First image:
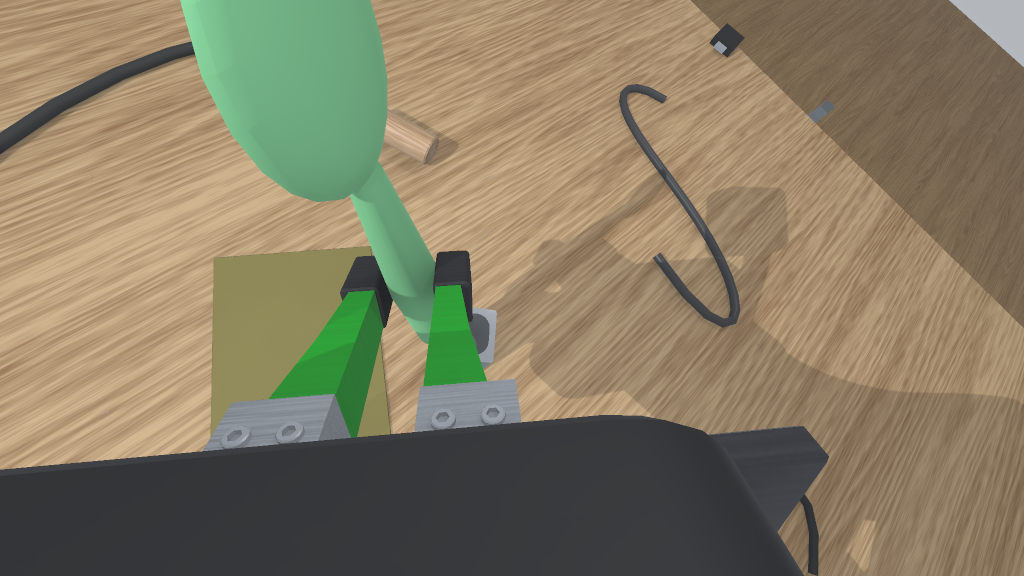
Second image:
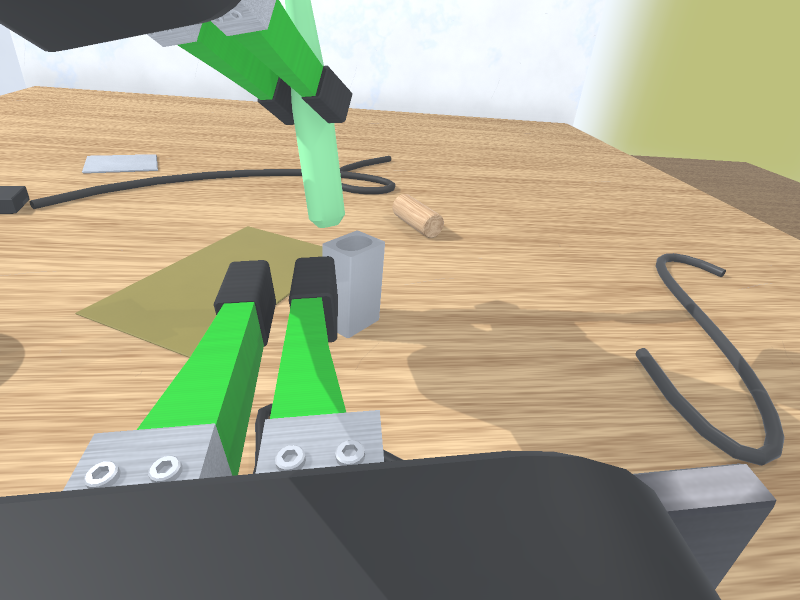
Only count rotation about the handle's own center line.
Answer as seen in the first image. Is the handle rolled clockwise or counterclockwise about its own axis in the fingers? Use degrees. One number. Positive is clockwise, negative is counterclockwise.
29

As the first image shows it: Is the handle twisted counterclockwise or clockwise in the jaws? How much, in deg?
29° clockwise

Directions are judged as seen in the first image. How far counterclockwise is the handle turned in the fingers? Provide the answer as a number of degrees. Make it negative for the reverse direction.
-29
